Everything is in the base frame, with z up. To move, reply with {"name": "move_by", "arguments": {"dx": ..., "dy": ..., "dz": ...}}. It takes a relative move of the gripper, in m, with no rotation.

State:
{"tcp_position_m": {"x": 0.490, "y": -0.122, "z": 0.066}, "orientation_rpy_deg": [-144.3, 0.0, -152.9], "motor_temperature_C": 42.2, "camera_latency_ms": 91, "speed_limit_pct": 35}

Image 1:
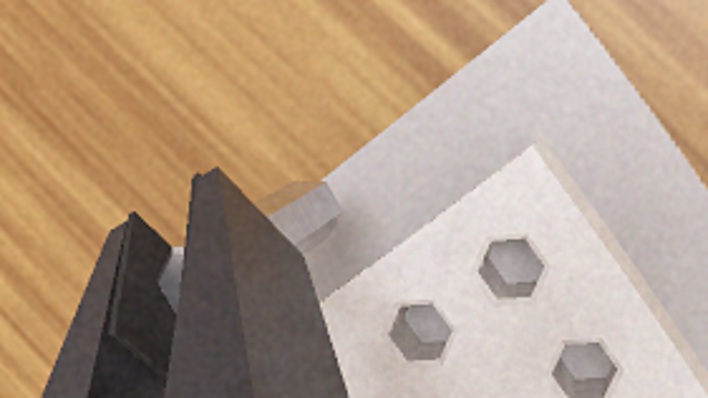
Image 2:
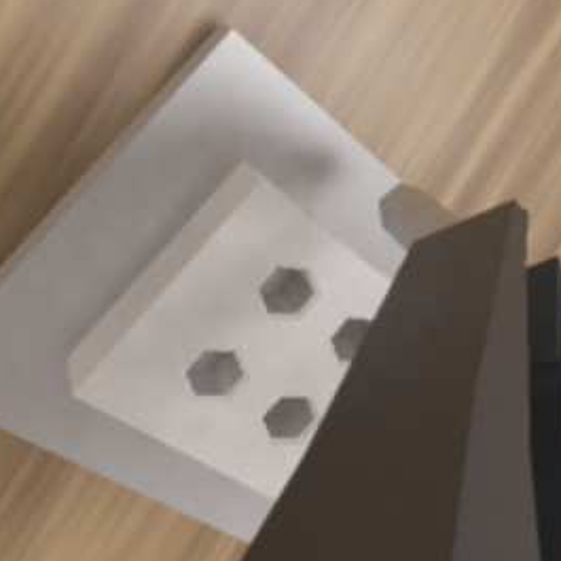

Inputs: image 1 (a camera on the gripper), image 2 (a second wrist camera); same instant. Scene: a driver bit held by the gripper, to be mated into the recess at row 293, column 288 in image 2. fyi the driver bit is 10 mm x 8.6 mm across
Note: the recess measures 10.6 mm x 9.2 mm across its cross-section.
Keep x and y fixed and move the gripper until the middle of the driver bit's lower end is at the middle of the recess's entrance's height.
{"name": "move_by", "arguments": {"dx": 0.000, "dy": 0.000, "dz": -0.009}}
